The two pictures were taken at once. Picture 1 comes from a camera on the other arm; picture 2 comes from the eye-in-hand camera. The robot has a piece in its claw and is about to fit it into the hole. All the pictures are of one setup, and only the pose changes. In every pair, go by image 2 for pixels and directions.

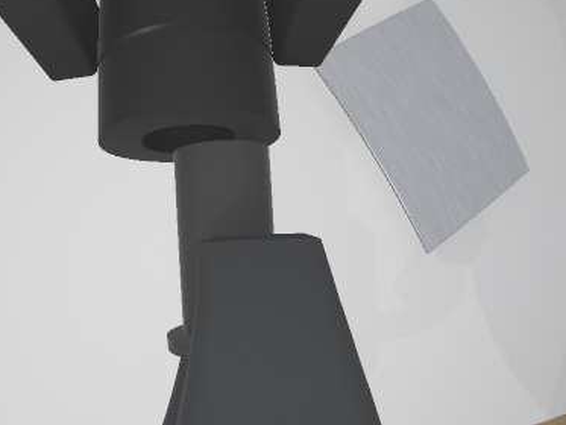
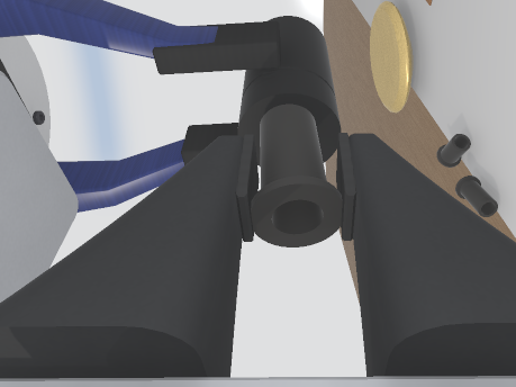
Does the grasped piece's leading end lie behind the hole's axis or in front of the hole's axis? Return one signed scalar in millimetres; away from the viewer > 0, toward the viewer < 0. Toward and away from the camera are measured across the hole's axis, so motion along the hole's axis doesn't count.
-4

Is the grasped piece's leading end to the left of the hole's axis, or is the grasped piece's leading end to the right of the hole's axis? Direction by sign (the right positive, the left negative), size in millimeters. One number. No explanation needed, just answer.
0

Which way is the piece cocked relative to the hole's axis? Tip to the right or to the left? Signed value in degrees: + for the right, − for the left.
-3.4
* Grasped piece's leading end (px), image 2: (287,127)
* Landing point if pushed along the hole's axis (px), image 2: (287,122)
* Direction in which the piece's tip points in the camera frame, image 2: [-0.08, -0.60, 0.80]

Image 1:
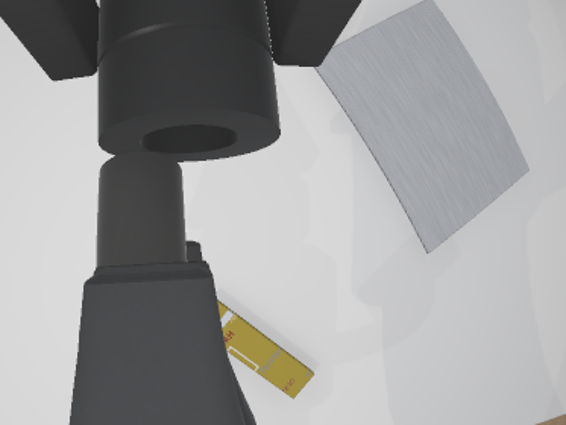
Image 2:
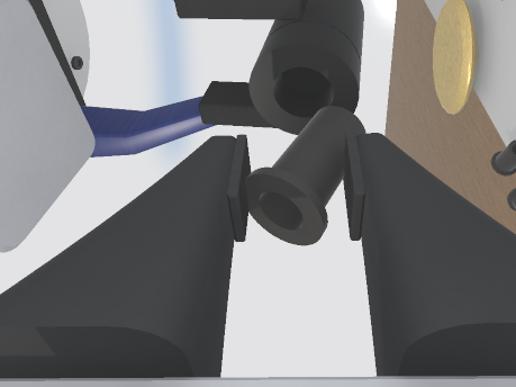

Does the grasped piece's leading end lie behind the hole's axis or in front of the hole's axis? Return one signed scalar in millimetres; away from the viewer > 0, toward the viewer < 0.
7

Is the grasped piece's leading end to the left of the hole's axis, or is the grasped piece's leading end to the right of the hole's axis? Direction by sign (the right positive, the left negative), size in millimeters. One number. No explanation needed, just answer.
10

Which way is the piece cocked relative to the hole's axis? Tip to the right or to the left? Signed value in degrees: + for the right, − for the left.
19.7
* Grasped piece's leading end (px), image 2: (339,130)
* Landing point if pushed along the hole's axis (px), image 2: (340,123)
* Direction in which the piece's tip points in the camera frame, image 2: [0.48, -0.54, 0.69]

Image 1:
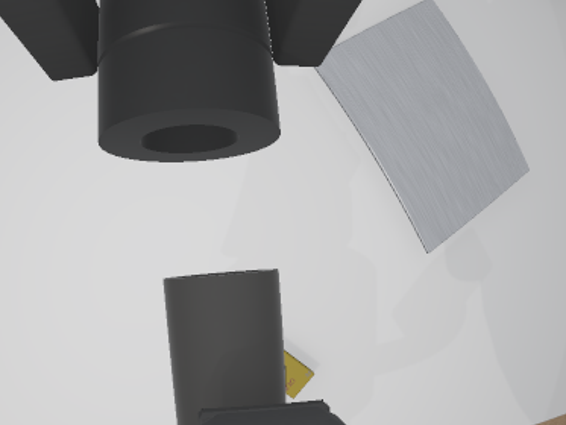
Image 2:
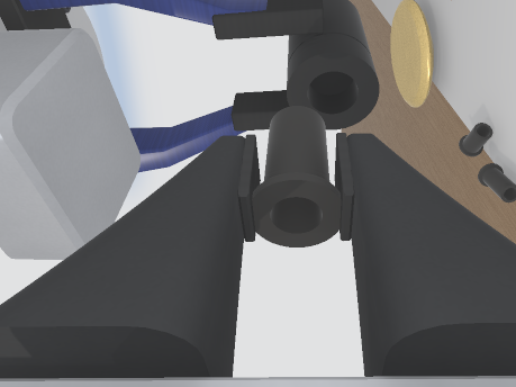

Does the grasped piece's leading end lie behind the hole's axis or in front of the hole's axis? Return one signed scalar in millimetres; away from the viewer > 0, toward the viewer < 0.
-3

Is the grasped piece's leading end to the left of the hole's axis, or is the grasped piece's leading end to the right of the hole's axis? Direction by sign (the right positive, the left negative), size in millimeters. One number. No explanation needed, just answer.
-10

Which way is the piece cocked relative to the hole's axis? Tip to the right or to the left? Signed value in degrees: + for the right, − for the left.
0.2
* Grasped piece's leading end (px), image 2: (297,129)
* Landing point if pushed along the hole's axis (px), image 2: (297,87)
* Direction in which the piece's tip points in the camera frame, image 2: [0.01, -0.56, 0.83]

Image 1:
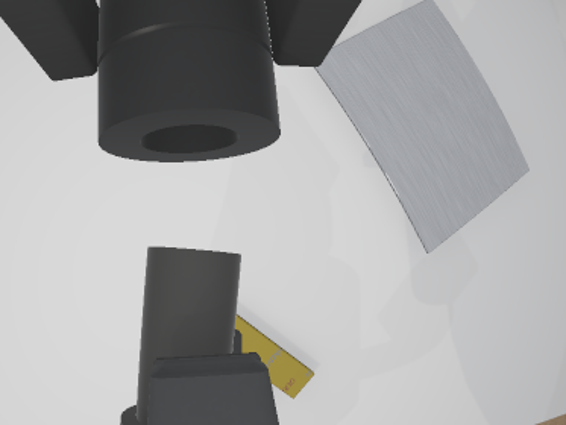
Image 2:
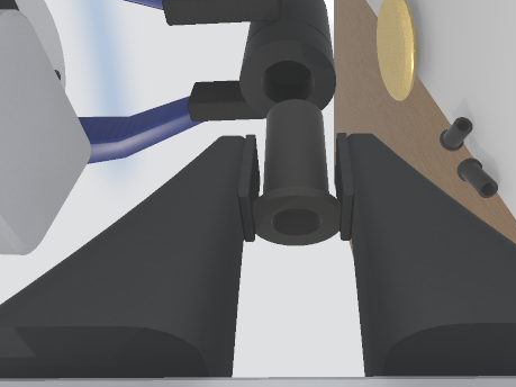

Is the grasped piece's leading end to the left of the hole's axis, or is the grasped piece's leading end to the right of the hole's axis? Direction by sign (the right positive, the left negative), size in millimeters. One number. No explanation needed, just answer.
2

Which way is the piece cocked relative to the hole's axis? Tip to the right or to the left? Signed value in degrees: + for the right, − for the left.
-1.0
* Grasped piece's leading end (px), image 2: (294,120)
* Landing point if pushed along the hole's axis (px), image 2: (295,83)
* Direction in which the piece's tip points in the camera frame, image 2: [-0.01, -0.71, 0.71]
